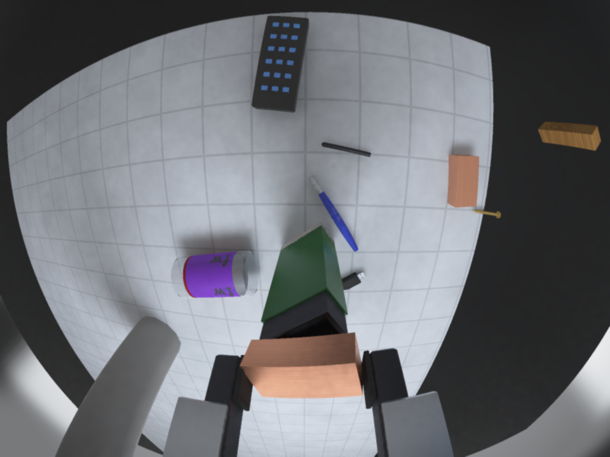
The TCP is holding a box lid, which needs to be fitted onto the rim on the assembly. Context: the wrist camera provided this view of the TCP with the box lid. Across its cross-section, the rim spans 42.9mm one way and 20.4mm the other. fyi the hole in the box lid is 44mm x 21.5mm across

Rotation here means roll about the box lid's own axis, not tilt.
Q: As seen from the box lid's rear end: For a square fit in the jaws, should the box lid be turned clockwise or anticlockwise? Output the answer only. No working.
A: Clockwise

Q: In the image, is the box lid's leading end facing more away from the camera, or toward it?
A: Away

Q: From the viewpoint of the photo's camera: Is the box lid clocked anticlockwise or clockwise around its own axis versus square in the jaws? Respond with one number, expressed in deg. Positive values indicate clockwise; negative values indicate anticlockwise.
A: -10

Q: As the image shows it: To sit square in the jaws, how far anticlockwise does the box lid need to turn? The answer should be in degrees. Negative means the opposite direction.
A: -10

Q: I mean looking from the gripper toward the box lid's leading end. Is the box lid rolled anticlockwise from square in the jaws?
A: Yes
